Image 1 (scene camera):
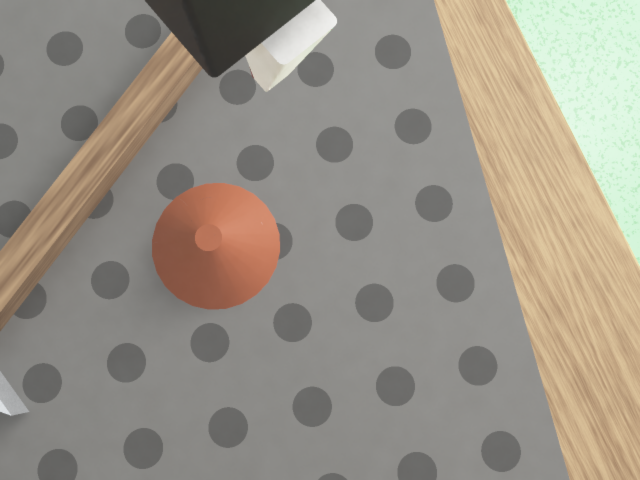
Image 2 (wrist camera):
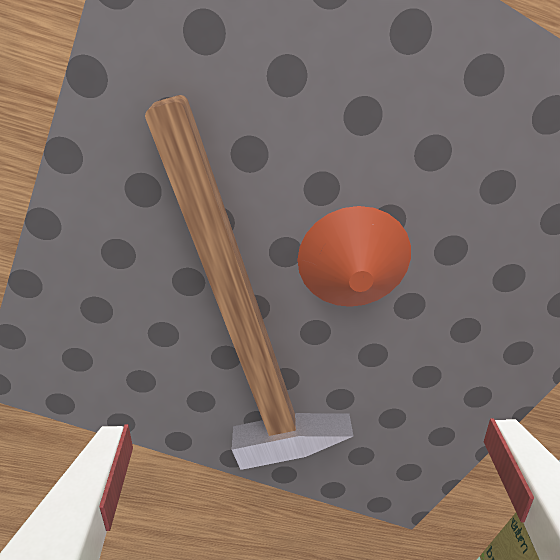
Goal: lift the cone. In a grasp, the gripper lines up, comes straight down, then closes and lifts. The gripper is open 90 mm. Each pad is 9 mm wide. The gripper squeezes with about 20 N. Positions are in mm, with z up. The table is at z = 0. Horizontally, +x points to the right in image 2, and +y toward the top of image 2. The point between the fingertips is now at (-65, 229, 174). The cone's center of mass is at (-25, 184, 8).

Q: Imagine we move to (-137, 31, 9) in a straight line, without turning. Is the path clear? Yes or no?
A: No
